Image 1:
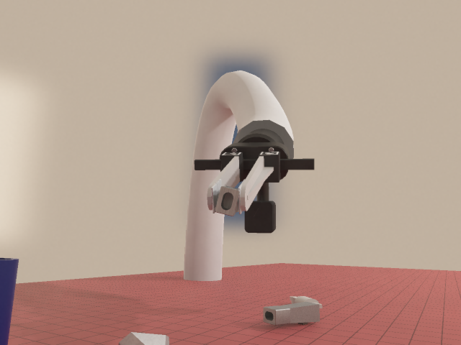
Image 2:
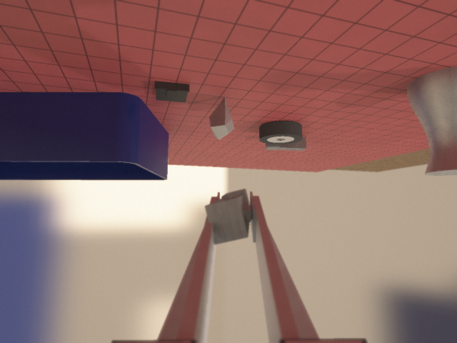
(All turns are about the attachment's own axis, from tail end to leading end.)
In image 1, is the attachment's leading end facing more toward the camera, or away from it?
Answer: toward
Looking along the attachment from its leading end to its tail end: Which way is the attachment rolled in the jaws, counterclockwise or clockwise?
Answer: clockwise
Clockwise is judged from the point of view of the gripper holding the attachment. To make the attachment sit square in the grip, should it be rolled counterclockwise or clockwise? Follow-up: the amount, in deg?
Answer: clockwise, 13°
